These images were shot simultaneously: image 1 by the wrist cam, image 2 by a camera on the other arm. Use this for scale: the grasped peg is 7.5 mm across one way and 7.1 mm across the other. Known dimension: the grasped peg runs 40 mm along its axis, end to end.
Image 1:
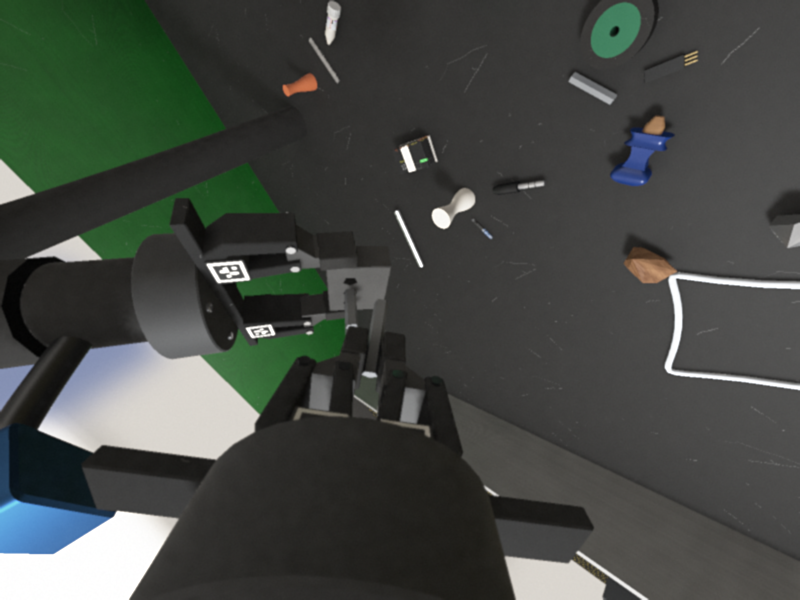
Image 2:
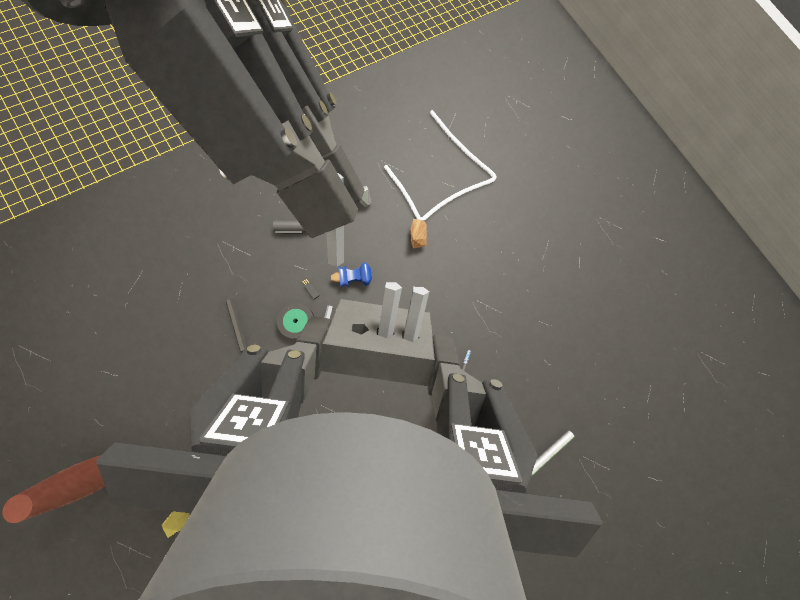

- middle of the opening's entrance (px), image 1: (350, 281)
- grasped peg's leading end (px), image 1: (381, 302)
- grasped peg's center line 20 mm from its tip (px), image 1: (376, 335)
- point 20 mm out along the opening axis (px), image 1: (352, 309)
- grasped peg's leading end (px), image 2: (335, 261)
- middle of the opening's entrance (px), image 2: (359, 328)
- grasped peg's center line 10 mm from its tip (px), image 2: (335, 243)
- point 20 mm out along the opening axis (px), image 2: (364, 291)
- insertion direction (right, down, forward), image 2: [-0.16, 0.85, 0.49]
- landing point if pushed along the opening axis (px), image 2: (333, 306)
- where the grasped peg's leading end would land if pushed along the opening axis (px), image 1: (377, 265)

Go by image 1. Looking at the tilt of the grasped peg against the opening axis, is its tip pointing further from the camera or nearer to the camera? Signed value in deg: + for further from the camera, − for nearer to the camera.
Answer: +3

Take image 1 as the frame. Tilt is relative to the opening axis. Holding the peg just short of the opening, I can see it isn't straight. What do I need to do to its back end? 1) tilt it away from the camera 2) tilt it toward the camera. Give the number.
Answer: 1

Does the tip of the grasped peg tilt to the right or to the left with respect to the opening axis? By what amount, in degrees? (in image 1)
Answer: right, 14°

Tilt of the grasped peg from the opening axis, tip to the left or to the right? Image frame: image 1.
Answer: right

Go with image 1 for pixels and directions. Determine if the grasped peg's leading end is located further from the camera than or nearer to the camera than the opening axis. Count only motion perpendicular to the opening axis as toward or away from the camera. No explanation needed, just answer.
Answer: nearer

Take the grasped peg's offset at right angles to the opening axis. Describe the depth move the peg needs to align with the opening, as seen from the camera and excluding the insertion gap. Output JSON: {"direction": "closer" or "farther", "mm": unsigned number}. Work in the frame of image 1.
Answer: {"direction": "farther", "mm": 14.3}

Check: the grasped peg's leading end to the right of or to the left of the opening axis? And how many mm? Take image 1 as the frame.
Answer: right, 16.6 mm

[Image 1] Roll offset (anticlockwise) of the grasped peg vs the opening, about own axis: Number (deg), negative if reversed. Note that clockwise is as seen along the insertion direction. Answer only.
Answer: +2

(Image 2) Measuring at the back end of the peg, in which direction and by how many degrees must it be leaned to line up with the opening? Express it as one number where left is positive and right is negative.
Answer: -3°

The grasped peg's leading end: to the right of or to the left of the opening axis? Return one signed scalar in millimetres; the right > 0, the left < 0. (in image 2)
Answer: -13.8

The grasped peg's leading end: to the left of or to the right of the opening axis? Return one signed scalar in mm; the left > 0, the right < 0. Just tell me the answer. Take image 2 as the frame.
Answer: +13.8
